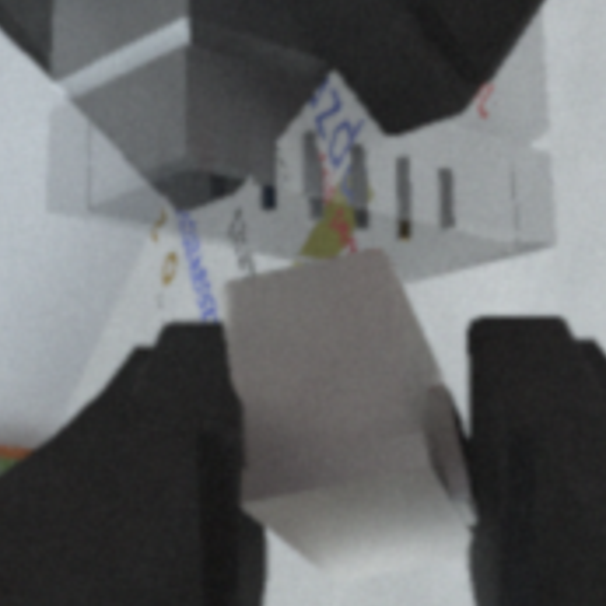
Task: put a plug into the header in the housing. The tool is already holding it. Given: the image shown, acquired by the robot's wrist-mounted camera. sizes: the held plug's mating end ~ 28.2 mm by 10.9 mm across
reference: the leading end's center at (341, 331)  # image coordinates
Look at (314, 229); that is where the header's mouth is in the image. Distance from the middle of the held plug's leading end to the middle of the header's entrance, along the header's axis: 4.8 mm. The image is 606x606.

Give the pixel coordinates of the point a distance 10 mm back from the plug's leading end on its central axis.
(365, 469)

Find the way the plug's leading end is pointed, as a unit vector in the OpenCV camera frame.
[-0.16, -0.89, 0.43]

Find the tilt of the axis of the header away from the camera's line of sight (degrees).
75°

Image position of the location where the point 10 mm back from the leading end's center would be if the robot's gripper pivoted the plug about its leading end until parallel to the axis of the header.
(344, 474)

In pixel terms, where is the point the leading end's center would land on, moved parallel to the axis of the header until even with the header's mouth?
(340, 264)

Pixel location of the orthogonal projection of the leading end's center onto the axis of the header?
(315, 302)

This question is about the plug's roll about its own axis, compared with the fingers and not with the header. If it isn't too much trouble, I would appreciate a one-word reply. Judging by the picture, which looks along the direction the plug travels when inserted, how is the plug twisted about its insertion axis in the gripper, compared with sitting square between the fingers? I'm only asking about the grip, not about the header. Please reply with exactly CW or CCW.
CCW

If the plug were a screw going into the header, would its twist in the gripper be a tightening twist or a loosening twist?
It would be a loosening twist of 10 degrees.

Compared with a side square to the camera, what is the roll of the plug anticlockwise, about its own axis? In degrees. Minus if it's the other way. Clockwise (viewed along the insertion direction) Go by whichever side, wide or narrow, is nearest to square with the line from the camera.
+8

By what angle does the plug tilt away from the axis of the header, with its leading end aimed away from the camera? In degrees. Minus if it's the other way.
+8

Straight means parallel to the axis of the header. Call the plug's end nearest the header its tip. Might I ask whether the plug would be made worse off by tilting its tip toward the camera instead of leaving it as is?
No

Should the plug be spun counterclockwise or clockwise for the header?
Counterclockwise

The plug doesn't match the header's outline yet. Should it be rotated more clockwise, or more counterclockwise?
It should be rotated more counterclockwise.

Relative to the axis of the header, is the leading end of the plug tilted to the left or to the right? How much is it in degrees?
Left, 8°

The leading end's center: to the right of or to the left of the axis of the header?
Right

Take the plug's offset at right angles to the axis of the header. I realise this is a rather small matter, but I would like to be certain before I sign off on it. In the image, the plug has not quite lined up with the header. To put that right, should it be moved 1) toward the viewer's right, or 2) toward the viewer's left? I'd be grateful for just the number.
2

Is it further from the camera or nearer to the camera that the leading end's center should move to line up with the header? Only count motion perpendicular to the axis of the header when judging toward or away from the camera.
Nearer
